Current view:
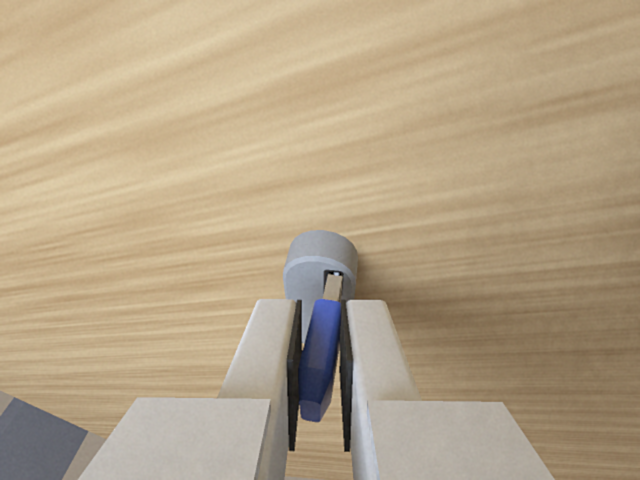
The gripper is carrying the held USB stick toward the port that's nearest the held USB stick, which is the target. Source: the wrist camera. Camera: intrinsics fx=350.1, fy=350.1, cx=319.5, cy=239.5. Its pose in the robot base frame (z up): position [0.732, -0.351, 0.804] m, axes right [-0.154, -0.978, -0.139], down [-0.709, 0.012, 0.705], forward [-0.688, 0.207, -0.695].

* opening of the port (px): (333, 283)
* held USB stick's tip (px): (334, 287)
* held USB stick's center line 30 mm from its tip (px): (317, 376)
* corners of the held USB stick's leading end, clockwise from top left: (328, 273), (342, 275), (341, 300), (327, 298)
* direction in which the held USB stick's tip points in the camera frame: [0.18, -0.65, 0.74]
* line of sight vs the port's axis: 52.6 degrees
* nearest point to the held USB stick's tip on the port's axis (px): (331, 296)
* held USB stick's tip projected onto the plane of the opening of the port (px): (336, 274)
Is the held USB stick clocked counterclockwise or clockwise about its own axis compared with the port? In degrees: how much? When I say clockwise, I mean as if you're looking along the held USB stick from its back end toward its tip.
counterclockwise, 0.5 degrees
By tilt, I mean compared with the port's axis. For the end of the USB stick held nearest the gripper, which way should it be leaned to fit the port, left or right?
right
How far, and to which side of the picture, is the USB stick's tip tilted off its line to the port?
2.6° to the right
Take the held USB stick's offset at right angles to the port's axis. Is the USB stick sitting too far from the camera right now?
No
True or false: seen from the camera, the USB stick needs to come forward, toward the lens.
False
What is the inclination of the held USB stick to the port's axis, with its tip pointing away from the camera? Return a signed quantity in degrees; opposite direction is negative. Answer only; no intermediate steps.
+3.9
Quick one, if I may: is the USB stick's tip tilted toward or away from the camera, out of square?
Away
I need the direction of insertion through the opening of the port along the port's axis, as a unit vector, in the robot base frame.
[0.00, 0.00, -1.00]
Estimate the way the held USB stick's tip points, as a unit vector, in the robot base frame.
[-0.08, -0.03, -1.00]
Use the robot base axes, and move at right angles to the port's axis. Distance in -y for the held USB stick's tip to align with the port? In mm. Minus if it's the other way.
-1.8
